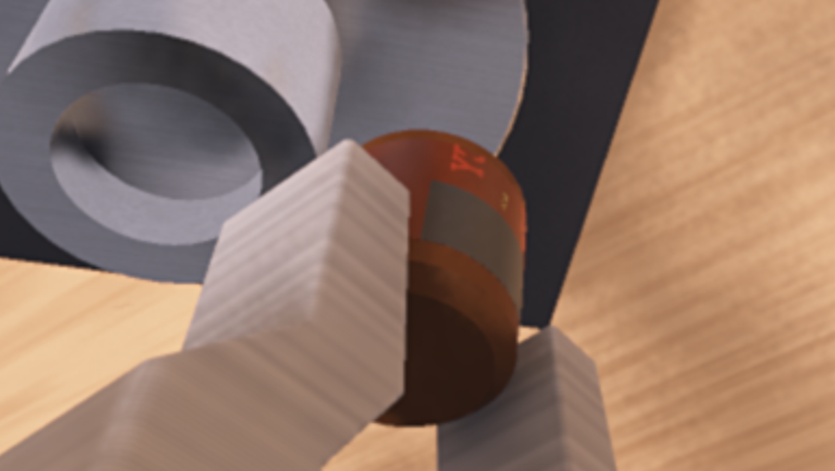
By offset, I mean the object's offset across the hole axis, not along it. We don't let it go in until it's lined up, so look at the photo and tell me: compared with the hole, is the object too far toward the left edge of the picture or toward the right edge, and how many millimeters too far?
Toward the right edge, 29 mm

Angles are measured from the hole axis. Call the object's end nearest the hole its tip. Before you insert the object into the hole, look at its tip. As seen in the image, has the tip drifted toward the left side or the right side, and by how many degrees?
The right side, 5 degrees

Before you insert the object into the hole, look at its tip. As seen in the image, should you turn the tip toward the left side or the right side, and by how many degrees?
The left side, 5 degrees

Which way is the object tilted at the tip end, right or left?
Right

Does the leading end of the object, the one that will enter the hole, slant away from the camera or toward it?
away
